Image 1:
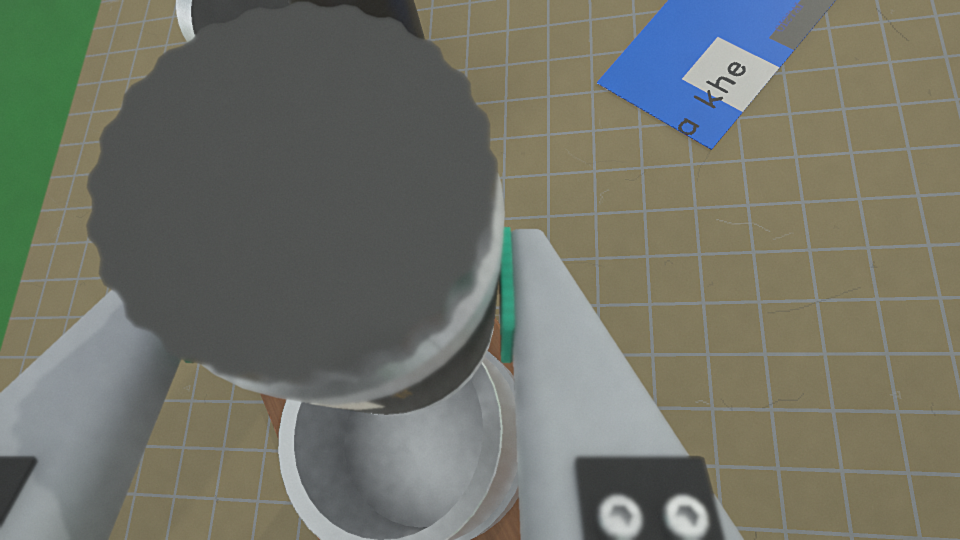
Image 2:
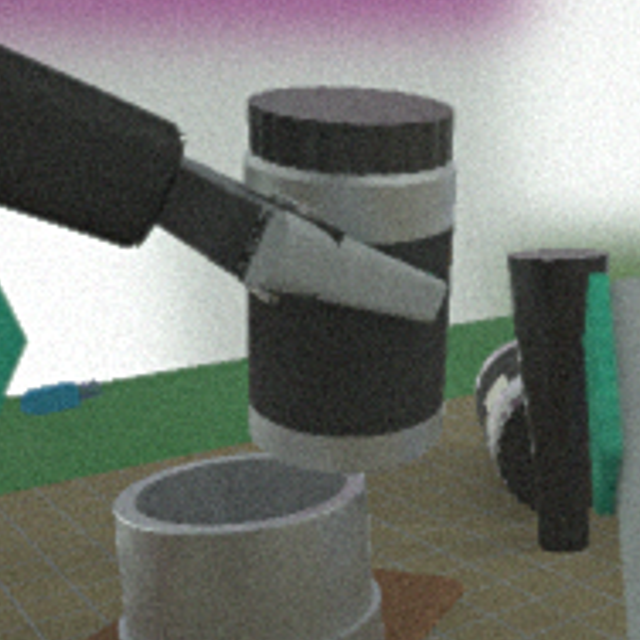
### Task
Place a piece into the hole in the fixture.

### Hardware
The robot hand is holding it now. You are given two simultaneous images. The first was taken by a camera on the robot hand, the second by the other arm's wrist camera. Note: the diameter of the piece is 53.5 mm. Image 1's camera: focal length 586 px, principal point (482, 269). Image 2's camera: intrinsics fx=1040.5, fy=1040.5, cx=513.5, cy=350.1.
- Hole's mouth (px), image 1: (385, 430)
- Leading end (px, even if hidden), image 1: (396, 315)
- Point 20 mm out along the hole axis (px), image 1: (355, 426)
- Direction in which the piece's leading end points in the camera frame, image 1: [0.00, 0.27, 0.96]
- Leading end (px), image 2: (347, 430)
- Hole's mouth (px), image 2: (243, 488)
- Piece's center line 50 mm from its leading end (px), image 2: (350, 261)
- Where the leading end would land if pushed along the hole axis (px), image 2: (349, 468)
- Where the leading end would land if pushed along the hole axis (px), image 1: (410, 324)
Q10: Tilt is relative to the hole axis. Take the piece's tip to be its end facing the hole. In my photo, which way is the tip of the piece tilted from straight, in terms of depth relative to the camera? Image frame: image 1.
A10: Away from the camera
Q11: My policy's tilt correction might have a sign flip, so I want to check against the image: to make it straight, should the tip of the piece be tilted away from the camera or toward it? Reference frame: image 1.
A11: The tip should be tilted toward the camera.
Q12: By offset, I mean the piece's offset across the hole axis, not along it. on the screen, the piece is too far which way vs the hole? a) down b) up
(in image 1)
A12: b
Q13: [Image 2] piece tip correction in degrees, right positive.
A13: 3
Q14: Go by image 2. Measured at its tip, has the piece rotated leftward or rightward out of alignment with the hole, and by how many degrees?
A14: Leftward, 3°
